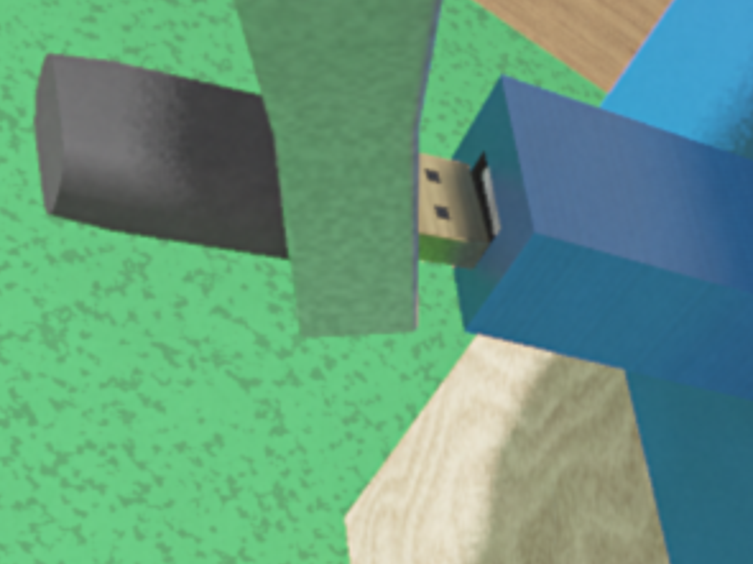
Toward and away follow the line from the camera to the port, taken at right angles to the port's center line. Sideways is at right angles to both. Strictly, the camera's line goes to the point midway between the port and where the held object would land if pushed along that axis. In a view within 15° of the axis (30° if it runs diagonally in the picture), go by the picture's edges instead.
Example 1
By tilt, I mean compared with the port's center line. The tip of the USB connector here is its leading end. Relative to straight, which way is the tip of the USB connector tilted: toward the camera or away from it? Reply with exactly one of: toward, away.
away
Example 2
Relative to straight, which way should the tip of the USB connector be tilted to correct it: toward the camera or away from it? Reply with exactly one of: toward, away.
toward
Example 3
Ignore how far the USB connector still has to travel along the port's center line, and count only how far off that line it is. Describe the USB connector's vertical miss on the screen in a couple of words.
Too far down
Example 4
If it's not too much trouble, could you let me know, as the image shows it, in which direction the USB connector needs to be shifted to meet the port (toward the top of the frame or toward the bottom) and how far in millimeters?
Toward the top of the frame, 2 mm
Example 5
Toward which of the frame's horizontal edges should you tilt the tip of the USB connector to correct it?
Toward the bottom edge
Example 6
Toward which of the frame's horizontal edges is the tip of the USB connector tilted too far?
Toward the top edge
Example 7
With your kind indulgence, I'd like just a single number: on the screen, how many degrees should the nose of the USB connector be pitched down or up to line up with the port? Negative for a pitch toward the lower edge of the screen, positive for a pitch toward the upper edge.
-4°
